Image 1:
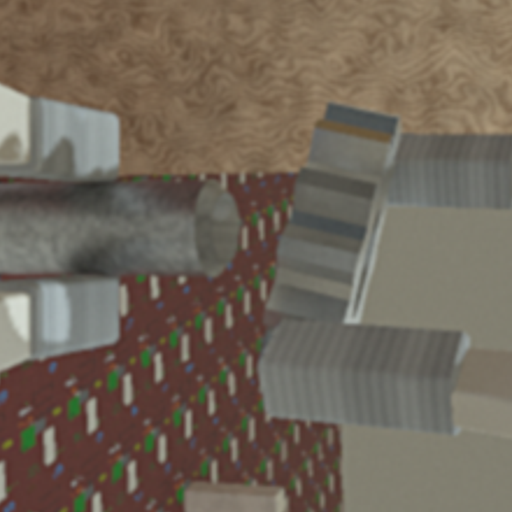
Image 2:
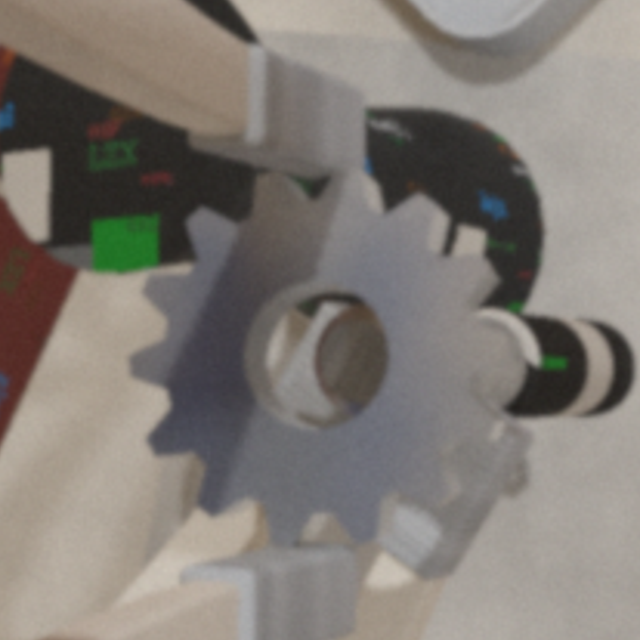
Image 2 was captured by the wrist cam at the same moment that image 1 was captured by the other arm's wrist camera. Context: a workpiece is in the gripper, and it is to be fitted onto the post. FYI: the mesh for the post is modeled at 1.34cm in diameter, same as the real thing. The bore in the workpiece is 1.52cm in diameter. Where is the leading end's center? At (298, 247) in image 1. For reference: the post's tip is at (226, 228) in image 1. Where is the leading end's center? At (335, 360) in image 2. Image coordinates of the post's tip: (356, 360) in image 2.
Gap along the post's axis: 9.9 mm
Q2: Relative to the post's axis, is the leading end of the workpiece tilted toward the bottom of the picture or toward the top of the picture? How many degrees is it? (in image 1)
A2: Up, 13 degrees
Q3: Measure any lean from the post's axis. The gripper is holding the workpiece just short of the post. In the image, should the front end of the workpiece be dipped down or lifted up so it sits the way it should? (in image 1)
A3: down
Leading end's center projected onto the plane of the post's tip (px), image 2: (378, 361)
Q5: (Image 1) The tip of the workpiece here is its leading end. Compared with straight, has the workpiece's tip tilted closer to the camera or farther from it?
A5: Closer to the camera.
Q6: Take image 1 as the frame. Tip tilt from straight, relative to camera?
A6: 11° toward the camera.
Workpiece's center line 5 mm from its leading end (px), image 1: (334, 255)
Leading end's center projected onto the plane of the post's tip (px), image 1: (230, 246)
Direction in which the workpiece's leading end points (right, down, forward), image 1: [-0.96, -0.23, 0.18]
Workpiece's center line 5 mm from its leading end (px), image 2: (325, 357)
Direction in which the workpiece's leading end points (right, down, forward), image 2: [0.09, 0.07, 0.99]
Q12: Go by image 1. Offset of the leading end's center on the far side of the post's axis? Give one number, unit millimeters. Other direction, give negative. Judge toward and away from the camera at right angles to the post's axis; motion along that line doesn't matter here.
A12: 1.4
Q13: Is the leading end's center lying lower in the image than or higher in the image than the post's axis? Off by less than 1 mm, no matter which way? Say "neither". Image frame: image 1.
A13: Lower
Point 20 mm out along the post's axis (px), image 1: (369, 228)
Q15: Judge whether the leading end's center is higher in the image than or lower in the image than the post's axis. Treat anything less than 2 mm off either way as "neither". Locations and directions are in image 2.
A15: neither
